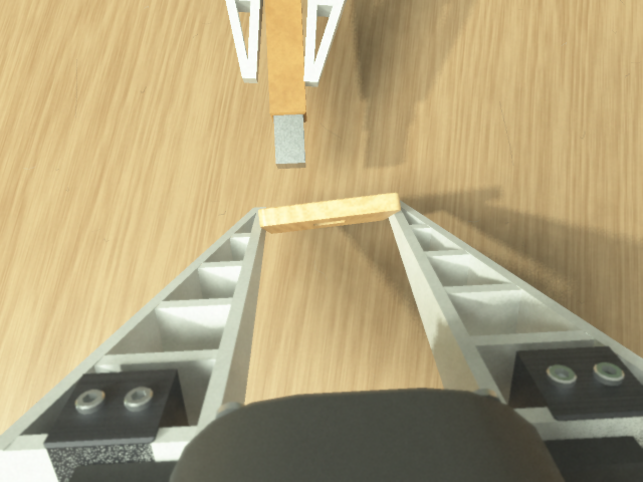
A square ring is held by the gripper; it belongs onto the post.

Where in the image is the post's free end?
(291, 165)
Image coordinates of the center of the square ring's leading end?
(327, 207)
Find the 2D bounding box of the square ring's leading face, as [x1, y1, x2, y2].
[257, 191, 400, 220]
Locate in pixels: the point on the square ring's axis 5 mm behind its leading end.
(329, 222)
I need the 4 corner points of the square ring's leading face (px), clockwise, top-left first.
(257, 209), (400, 191), (381, 206), (270, 220)
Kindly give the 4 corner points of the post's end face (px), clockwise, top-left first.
(275, 163), (305, 162), (305, 167), (278, 168)
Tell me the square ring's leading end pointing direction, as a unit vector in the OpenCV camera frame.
[-0.12, -0.99, 0.04]
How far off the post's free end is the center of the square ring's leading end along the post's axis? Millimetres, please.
15.1 mm
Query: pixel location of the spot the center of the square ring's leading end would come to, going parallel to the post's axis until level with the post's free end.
(325, 164)
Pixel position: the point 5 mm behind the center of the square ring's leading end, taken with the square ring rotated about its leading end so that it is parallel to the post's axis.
(327, 222)
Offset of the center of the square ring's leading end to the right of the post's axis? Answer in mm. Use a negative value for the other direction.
11.7
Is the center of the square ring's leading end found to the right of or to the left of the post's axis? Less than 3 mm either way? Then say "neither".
right
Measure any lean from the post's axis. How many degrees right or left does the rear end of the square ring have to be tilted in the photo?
4.3° left.
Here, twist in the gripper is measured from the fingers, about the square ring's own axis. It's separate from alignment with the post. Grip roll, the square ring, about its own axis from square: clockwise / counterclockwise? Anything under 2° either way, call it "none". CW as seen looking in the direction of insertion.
none
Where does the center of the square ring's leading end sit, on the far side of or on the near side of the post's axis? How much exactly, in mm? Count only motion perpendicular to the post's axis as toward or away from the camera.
near side, 0.5 mm
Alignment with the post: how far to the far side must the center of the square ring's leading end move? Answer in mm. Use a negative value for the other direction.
0.5
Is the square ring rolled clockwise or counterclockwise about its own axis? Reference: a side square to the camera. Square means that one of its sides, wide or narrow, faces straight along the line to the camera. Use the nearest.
clockwise
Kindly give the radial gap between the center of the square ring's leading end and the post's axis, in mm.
11.7 mm
